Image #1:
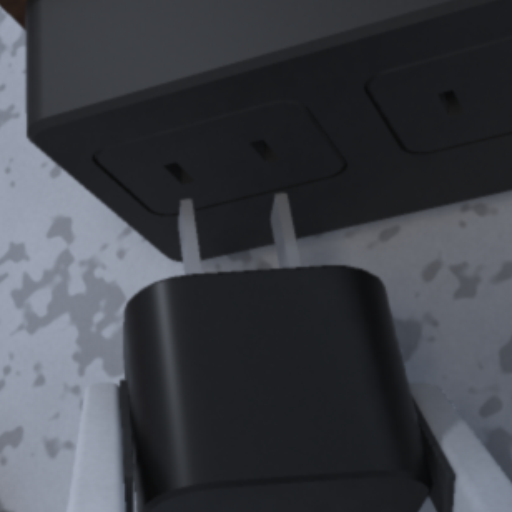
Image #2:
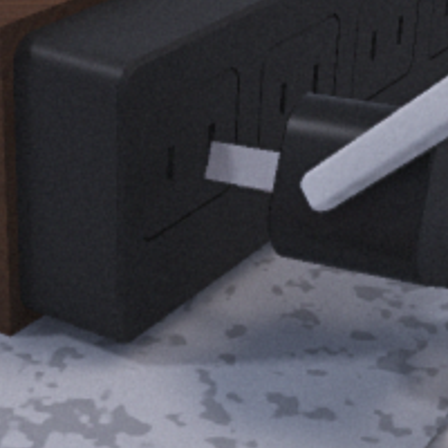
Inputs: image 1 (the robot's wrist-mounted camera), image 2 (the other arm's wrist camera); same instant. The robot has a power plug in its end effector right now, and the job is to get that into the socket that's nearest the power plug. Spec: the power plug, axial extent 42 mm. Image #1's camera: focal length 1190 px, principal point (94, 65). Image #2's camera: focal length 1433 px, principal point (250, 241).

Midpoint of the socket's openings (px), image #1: (221, 162)
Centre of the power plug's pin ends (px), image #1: (231, 206)
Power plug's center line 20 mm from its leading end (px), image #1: (253, 344)
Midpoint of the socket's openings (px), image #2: (191, 152)
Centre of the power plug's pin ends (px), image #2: (225, 164)
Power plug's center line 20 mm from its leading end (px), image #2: (331, 183)
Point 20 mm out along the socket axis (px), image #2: (291, 182)
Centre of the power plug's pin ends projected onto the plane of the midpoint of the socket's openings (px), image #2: (193, 154)
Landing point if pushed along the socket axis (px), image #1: (226, 163)
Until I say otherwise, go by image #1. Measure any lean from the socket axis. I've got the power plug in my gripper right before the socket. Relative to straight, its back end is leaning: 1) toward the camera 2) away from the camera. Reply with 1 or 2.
1
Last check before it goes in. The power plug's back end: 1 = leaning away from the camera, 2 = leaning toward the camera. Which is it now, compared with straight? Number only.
2
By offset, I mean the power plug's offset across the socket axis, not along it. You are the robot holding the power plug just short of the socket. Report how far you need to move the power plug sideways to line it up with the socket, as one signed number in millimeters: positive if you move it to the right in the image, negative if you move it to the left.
-0.7 mm
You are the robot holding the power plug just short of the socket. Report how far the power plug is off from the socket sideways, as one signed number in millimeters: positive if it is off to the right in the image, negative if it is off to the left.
+0.7 mm
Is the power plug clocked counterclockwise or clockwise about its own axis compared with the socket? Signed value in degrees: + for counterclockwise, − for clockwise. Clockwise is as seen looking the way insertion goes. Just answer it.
-27
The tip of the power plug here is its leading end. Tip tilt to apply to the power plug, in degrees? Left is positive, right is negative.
-3°
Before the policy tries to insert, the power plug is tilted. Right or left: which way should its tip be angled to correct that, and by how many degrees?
Right, 3 degrees
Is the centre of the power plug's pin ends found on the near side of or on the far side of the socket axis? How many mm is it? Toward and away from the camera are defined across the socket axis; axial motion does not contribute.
0.3 mm to the far side
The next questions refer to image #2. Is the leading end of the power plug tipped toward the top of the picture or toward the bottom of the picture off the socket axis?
Down
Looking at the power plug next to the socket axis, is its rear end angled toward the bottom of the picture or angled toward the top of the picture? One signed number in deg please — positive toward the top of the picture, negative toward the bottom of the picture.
6
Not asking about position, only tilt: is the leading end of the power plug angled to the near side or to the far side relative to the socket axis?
Near side
